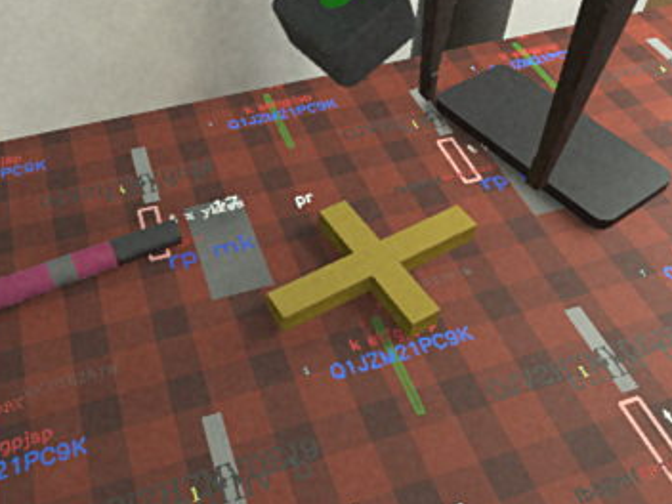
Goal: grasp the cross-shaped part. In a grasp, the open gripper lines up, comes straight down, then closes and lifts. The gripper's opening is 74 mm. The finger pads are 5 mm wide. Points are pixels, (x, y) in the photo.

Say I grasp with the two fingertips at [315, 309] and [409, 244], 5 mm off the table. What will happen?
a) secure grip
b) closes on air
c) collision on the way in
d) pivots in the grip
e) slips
c
